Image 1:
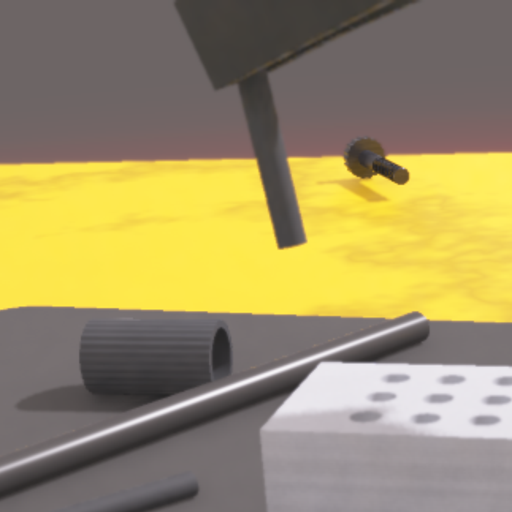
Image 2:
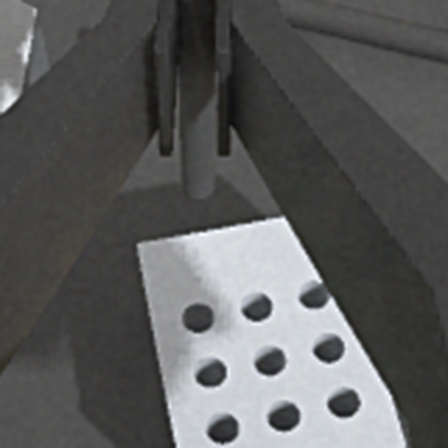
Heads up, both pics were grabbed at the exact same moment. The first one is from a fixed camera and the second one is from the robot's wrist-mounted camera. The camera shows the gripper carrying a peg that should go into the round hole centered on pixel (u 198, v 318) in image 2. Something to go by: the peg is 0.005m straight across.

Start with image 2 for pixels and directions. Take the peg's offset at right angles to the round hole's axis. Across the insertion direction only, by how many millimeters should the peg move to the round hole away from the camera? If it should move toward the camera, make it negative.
-11 mm

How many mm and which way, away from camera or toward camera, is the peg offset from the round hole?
11 mm away from the camera.

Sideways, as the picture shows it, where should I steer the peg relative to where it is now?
Further left

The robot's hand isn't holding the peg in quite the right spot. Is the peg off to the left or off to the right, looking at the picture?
It's off to the right.

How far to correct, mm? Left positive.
2 mm

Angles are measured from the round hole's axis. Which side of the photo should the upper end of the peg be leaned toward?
The left.

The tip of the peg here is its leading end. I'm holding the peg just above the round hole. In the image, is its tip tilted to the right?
No

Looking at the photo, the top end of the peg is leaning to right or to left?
right

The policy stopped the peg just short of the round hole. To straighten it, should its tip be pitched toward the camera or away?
Its tip should be pitched away from the camera.
